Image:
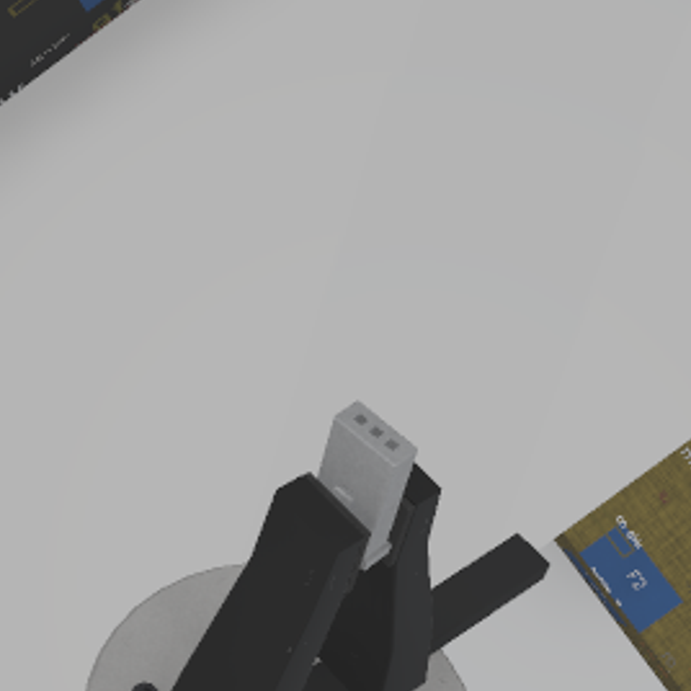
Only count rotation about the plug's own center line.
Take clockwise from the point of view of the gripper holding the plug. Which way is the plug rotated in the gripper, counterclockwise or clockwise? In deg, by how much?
5° clockwise

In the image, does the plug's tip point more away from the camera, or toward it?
Toward

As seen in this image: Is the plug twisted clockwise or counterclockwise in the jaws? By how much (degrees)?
5° counterclockwise

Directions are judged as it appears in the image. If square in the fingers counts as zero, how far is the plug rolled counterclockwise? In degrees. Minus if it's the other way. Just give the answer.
+5
